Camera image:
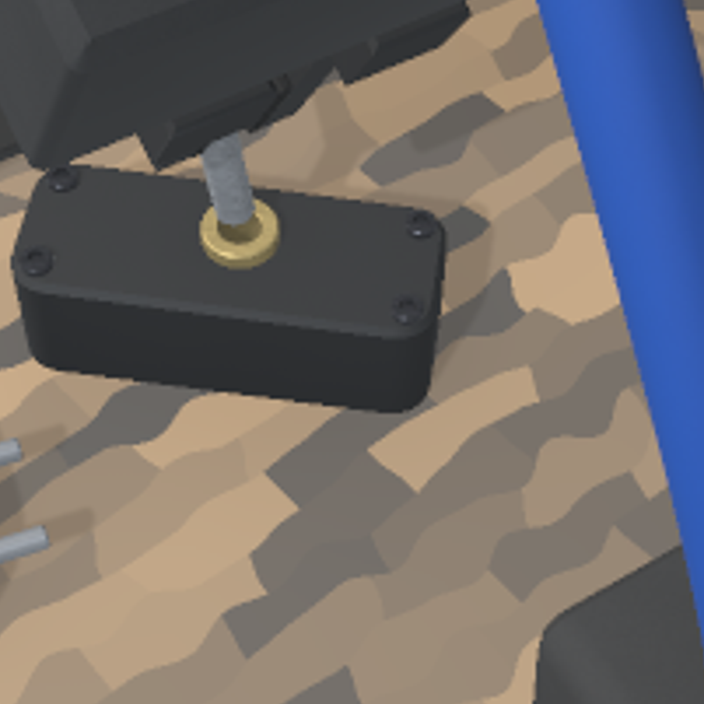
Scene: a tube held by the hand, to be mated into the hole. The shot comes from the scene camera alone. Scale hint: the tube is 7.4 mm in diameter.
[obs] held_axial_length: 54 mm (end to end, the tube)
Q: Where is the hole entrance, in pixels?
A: (240, 225)

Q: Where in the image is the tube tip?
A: (235, 208)

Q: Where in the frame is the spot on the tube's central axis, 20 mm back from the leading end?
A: (218, 145)

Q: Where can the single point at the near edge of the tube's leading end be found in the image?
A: (236, 225)

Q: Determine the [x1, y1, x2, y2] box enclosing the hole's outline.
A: [217, 208, 262, 243]

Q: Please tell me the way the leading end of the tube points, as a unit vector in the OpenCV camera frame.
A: [0.03, 0.54, 0.84]

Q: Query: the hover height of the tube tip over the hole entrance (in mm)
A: 3.3 mm

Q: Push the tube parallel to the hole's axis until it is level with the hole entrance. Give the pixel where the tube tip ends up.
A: (235, 219)

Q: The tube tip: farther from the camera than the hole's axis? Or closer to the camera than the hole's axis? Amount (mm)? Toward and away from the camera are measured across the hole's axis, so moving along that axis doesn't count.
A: farther, 1.6 mm

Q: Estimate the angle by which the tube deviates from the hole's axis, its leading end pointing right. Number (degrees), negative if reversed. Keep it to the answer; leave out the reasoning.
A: 6.5

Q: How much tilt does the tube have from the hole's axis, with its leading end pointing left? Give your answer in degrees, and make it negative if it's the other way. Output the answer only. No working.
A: -6.5

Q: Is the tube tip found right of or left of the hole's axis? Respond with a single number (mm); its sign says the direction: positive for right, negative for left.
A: -0.7

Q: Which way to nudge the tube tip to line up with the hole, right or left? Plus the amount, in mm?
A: right, 0.7 mm
